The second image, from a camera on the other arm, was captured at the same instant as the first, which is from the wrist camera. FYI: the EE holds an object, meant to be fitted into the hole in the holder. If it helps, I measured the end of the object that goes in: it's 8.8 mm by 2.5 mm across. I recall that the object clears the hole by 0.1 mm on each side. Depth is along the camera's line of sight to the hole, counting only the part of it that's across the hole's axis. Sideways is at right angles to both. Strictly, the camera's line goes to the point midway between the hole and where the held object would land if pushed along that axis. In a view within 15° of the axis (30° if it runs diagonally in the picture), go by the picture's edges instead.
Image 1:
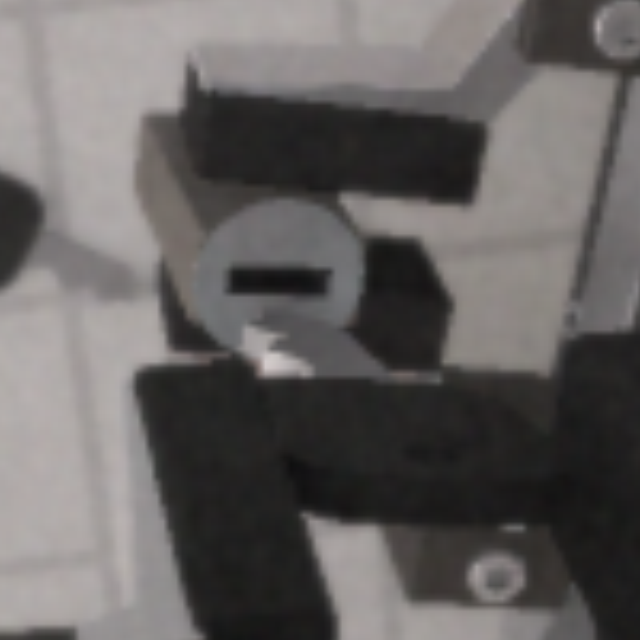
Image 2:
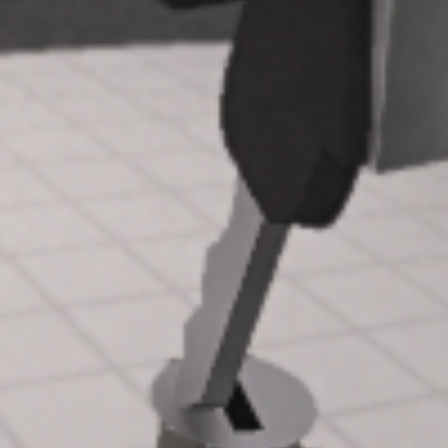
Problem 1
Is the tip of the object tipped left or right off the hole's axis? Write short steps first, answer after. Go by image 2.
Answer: Tip at [191, 399]
20 mm back along its center line: [259, 198]
If it were straight, that would be at [218, 192]
The difference has a component of 41.4 px right
At about 12.69 px/mm, that's 41.4 / 12.69 = 3.3 mm
Its rear end leans asin(3.3 / 20) = 9° that way, so its tip points left
So: left
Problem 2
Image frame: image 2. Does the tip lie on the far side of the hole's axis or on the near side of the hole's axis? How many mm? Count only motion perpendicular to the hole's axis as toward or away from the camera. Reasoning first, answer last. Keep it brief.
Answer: Image 2: tip at [191, 399], hole at [234, 400]
Image 1: tip at [273, 324], hole at [279, 280]
Let g be the gap along the axis, d the offset away from image 2's camera, and s the offset to the right in image 2
s ≈ -3.7 mm
In image 2 it looks -0.5 mm out along the axis: 0.82 g + 0.57 d + 0.01 s = -0.5
In image 1 it looks 3.1 mm out along the axis: 0.46 g - 0.73 d - 0.51 s = 3.1
Solving: g = 0.4 mm, d = -1.4 mm
So: 1.4 mm to the near side
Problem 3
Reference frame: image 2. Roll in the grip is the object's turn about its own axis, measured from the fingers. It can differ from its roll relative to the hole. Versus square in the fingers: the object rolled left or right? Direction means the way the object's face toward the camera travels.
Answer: left
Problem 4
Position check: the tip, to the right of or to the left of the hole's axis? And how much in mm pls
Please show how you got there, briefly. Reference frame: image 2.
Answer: Tip at [191, 399], hole at [234, 400]
Gap along the axis ≈ 0.4 mm
Pushed straight in, it lands at [190, 403]
Its miss has a component of 42.2 px left
Scale that way ≈ 11.46 px/mm
Offset = 42.2 / 11.46 = 3.7 mm
So: 3.7 mm left
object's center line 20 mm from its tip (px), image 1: [343, 395]
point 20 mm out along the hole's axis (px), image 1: [337, 386]
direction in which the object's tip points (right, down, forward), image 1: [-0.19, -0.23, 0.95]
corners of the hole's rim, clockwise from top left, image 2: [205, 371], [233, 370], [264, 430], [234, 433]
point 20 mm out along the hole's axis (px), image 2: [265, 196]
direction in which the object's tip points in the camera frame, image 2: [-0.18, 0.79, 0.59]
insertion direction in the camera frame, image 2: [-0.01, 0.81, 0.59]
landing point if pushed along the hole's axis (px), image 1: [272, 322]
